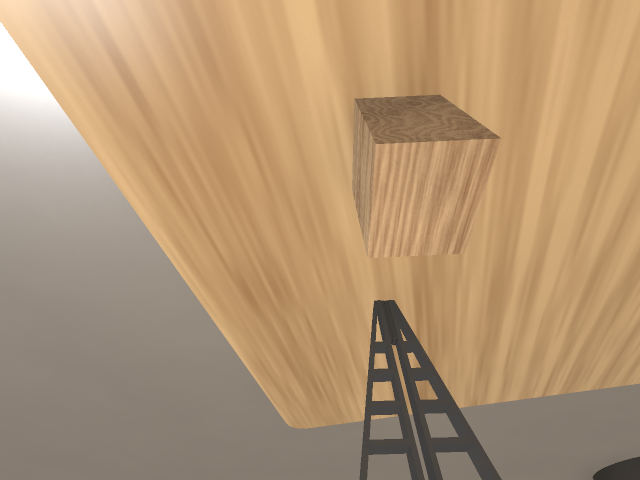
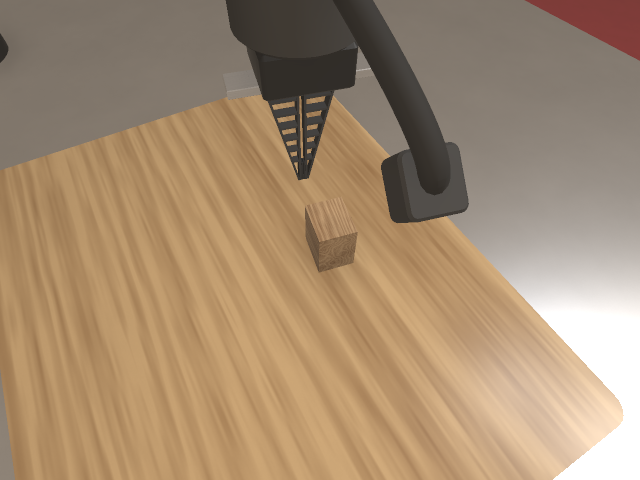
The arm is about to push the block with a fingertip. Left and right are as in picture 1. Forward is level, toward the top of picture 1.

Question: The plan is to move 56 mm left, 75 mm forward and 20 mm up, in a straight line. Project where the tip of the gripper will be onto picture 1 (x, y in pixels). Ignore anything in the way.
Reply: (196, 155)

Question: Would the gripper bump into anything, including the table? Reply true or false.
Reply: false

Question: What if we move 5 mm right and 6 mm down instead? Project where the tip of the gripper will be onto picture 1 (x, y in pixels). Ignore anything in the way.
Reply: (391, 293)

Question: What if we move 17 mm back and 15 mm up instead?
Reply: (385, 359)
